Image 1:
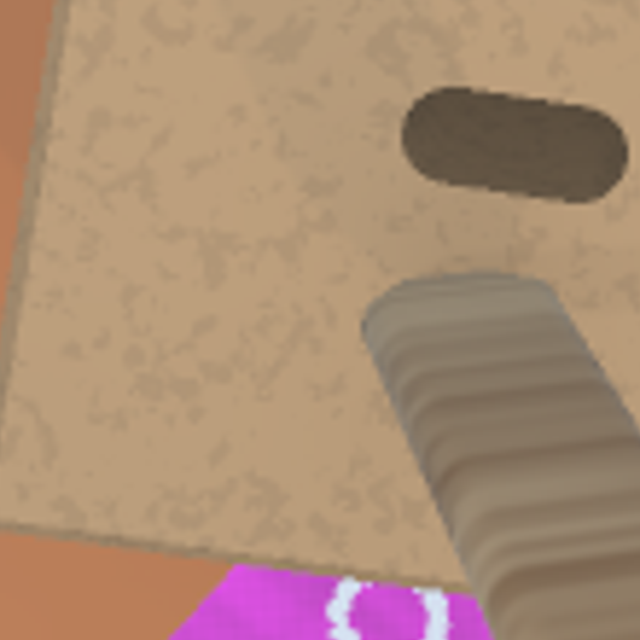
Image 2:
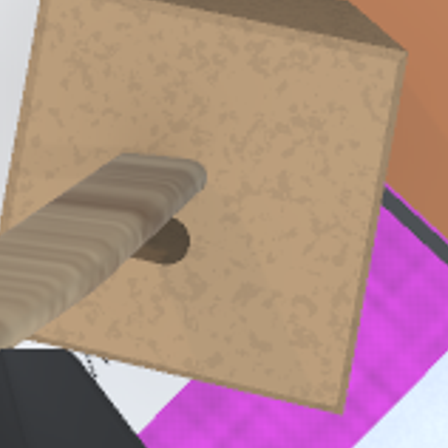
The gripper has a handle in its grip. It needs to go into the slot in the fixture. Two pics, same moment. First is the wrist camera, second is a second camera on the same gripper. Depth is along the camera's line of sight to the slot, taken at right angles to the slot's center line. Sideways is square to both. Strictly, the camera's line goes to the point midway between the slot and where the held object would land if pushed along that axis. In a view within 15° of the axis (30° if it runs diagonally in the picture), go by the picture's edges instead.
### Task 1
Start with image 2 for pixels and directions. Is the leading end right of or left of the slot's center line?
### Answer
Right
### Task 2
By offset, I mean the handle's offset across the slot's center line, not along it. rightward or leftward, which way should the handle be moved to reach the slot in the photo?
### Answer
leftward
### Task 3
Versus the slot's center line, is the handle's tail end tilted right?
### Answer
No
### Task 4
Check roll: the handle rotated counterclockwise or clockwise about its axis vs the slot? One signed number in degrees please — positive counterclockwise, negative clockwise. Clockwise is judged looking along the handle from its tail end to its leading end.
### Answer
+10
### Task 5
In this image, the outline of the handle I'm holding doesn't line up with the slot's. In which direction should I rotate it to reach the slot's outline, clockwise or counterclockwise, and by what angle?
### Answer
Clockwise, 10°.
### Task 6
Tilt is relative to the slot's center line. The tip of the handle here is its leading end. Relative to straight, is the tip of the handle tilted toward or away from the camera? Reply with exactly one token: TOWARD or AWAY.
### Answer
AWAY
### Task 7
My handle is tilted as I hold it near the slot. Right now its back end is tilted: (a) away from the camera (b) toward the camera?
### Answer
b
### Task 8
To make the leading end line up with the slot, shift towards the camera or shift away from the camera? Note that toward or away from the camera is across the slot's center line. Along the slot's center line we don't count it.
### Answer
Away
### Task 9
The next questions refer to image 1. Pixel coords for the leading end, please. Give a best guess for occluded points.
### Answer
(447, 292)
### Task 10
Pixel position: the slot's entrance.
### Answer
(515, 145)
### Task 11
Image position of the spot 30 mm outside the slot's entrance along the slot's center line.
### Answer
(458, 300)
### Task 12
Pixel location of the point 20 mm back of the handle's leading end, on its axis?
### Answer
(514, 419)
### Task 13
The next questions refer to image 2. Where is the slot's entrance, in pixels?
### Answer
(134, 233)
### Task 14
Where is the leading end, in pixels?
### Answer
(167, 166)
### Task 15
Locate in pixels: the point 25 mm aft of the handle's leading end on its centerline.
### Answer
(110, 211)
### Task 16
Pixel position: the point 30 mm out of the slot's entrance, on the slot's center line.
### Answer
(142, 325)
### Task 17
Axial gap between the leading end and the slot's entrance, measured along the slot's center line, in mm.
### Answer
1.0 mm
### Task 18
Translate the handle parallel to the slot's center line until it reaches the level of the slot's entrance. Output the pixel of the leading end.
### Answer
(167, 163)
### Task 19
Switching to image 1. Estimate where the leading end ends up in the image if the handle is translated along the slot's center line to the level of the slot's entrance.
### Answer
(450, 287)
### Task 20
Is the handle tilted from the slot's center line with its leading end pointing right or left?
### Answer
Left
